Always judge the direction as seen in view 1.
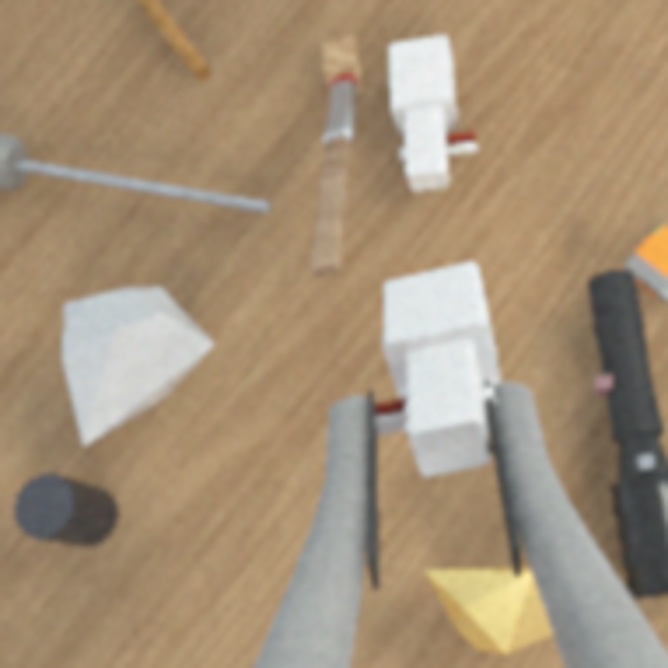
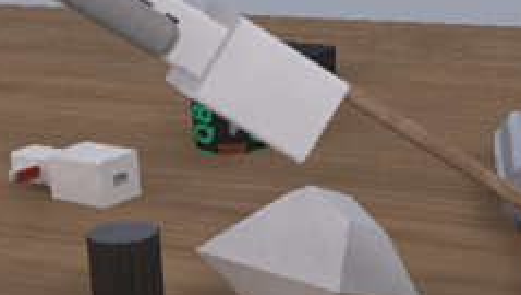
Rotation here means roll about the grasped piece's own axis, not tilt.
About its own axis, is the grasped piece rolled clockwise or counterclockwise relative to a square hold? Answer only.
counterclockwise

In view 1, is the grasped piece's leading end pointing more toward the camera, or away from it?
away

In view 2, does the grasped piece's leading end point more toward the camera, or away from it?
away
